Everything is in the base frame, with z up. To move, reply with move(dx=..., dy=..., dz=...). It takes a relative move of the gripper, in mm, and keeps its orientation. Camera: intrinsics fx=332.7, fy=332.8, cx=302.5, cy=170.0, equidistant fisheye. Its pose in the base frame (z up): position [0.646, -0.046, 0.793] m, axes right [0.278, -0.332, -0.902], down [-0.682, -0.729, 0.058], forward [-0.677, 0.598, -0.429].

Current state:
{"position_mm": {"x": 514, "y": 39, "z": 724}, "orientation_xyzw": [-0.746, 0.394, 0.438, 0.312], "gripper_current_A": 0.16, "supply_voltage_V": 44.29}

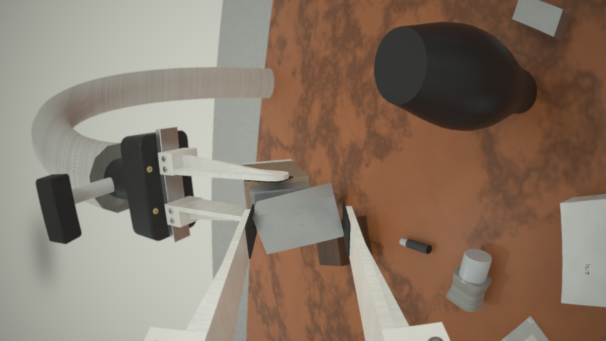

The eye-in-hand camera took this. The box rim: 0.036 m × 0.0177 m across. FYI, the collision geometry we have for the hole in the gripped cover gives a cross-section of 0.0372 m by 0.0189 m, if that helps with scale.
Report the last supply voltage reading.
44.29 V
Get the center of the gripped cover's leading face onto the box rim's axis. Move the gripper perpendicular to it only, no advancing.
move(dx=-2, dy=1, dz=7)
